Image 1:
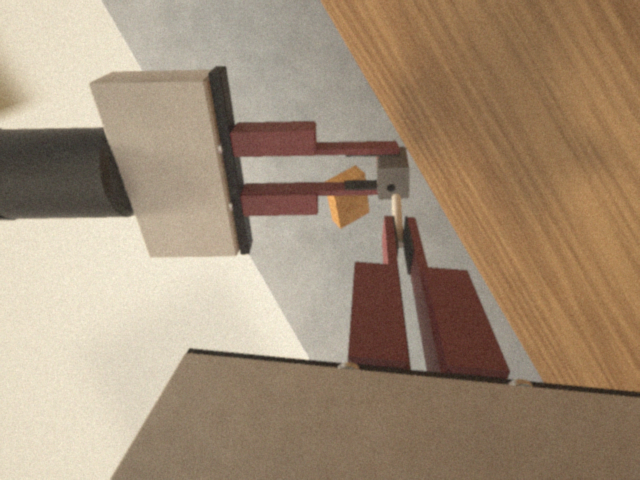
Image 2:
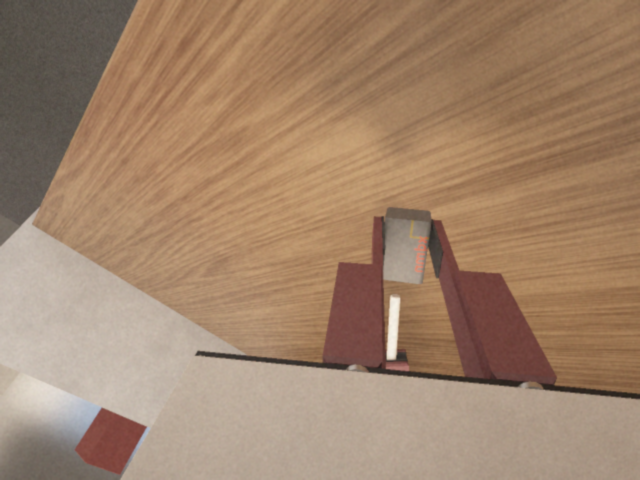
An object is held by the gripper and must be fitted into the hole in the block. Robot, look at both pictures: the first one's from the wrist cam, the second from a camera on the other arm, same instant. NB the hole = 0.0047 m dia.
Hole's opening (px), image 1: (391, 187)
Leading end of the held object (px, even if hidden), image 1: (396, 197)
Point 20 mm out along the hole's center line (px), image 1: (392, 207)
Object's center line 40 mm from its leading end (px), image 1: (398, 241)
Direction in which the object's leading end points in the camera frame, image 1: [0.13, -0.55, 0.83]
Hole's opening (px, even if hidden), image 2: (396, 274)
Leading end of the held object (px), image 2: (395, 295)
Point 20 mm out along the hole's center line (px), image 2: (391, 314)
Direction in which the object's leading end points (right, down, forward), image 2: [0.00, -0.94, -0.33]
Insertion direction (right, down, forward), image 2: [0.04, -0.93, -0.36]
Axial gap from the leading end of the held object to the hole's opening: 12 mm
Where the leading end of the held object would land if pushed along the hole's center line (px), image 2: (398, 272)
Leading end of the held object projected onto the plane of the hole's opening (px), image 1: (395, 186)
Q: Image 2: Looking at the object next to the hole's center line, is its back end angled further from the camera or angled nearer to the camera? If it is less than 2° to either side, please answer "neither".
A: neither
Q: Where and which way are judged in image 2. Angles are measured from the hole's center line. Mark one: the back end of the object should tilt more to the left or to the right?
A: left
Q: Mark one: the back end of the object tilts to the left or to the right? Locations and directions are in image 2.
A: right
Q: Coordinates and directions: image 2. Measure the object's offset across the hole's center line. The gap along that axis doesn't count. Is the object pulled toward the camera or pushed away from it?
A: pushed
